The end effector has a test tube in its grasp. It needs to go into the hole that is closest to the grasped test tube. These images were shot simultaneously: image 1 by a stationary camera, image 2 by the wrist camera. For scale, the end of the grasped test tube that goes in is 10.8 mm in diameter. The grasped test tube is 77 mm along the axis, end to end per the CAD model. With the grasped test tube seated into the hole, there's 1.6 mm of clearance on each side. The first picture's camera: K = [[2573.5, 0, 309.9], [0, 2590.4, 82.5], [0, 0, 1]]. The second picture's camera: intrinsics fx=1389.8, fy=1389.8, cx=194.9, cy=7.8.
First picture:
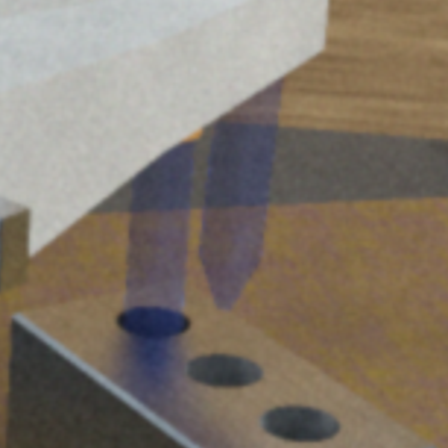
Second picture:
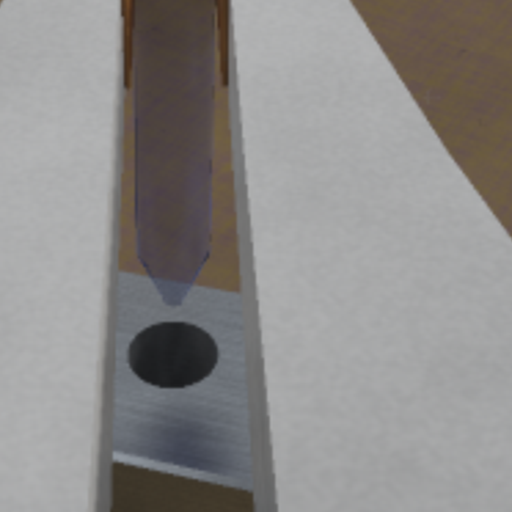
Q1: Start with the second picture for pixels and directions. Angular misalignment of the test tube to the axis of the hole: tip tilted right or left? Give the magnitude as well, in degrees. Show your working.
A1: Tip at x=173, y=300
30 mm back along its center line: x=173, y=130
If it were straight, that would be at x=170, y=136
The difference has a component of 3.5 px right
At about 7.36 px/mm, that's 3.5 / 7.36 = 0.5 mm
Its tail end leans asin(0.5 / 30) = 1° that way, so its tip points left
Final answer: 1° left

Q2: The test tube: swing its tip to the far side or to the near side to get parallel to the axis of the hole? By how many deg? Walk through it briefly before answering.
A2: If it were straight, the test tube would be seen about 46° from end-on
It's seen about 49° from end-on
Its tail end leans 49 - 46 = 3° to the far side, so its tip points to the near side
Final answer: 3° to the far side

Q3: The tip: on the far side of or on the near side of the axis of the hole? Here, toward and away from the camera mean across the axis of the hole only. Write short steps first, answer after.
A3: The second picture: tip at x=173, y=300, hole at x=172, y=354
The first picture: tip at x=223, y=307, hole at x=223, y=370
Let g be the gap along the axis, d the offset away from the second picture's camera, and s the offset to the right in the second picture
s ≈ 0.2 mm
In the second picture it looks 7.6 mm out along the axis: 0.7 g + 0.72 d = 7.6
In the first picture it looks -0.8 mm across the axis (right is positive): 0.6 d + 0.8 s = -0.8
Solving: g = 12.5 mm, d = -1.6 mm
Final answer: near side
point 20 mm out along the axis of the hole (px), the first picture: x=231, y=265
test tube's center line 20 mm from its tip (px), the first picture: x=236, y=199
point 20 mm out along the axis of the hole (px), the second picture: x=170, y=254
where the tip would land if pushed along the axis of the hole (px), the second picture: x=174, y=361
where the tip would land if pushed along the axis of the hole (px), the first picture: x=219, y=373

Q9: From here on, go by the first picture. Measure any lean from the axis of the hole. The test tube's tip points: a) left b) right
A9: a
